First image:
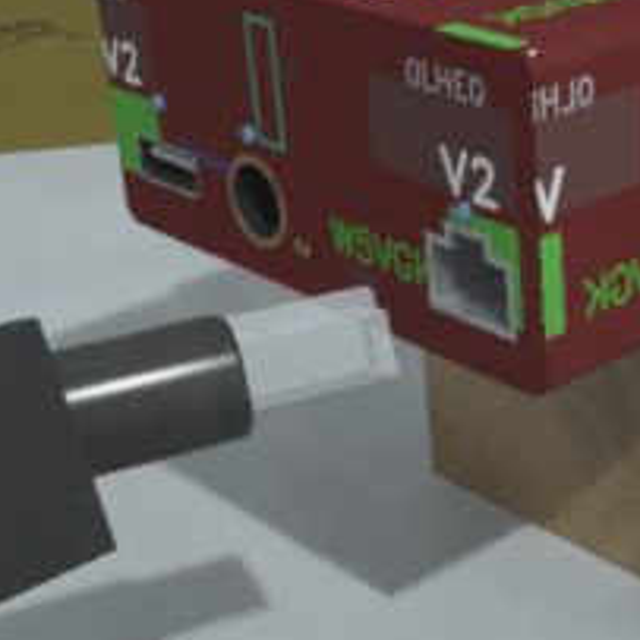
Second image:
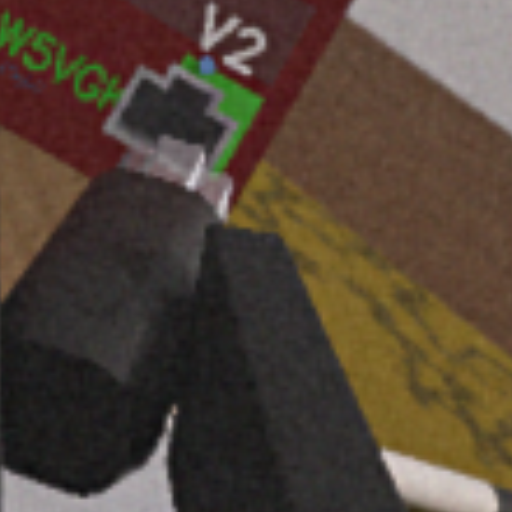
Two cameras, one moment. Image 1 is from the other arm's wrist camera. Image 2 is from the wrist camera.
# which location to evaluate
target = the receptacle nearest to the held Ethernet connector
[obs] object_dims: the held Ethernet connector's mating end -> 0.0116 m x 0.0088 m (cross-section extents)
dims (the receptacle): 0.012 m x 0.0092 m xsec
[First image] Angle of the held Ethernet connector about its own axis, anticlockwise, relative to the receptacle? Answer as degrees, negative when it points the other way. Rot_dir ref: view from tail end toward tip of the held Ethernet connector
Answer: 20.8

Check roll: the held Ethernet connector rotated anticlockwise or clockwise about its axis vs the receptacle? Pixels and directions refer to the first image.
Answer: Anticlockwise

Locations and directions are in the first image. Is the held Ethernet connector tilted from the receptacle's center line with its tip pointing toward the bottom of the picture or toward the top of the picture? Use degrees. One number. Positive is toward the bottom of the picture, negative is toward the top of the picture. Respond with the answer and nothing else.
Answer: 8.4

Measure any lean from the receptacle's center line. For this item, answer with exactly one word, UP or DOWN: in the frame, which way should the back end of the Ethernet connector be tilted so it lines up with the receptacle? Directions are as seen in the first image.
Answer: DOWN

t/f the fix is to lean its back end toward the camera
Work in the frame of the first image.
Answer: true

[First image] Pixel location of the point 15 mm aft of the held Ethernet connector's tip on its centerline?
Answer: [231, 374]

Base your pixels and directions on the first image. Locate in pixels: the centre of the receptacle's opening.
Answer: [470, 285]

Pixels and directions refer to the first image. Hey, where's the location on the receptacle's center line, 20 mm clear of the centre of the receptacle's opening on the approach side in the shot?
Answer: [316, 347]

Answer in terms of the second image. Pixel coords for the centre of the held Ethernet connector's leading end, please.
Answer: [176, 191]

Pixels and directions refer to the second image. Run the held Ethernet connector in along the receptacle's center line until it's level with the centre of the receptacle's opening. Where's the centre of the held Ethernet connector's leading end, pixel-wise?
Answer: [162, 140]

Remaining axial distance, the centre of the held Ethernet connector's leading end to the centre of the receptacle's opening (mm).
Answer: 12.5 mm

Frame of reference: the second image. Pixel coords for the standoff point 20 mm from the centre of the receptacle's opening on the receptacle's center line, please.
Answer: [194, 211]

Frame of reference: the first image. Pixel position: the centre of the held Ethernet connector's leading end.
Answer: [377, 339]

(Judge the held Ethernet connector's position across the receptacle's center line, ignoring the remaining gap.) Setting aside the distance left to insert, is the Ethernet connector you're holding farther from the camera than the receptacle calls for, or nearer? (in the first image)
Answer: Farther

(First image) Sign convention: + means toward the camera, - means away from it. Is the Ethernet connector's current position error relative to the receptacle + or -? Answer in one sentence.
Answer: The error is -.

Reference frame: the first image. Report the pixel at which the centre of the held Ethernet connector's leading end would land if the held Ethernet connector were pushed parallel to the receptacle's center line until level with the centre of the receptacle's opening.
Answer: [470, 301]

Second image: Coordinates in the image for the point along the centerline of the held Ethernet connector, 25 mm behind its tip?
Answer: [130, 274]

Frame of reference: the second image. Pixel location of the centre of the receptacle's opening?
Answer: [170, 126]

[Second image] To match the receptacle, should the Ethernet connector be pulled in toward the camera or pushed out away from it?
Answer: Pulled in

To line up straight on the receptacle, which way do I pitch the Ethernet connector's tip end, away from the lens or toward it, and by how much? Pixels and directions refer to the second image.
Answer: Toward the lens, 13.4°

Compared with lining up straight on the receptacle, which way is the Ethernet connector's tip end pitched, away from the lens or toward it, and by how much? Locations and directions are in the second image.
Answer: Away from the lens, 13.4°
